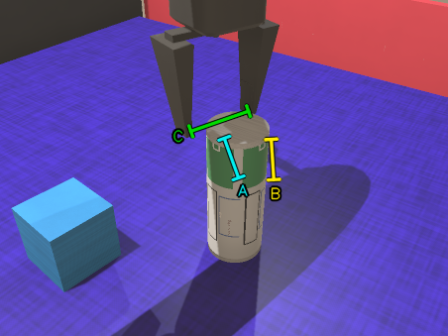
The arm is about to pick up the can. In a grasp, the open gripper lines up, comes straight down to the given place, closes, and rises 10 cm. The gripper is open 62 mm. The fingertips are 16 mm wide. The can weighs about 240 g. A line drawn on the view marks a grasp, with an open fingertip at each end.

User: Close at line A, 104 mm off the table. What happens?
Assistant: It's held firmly, and lifts cleanly.
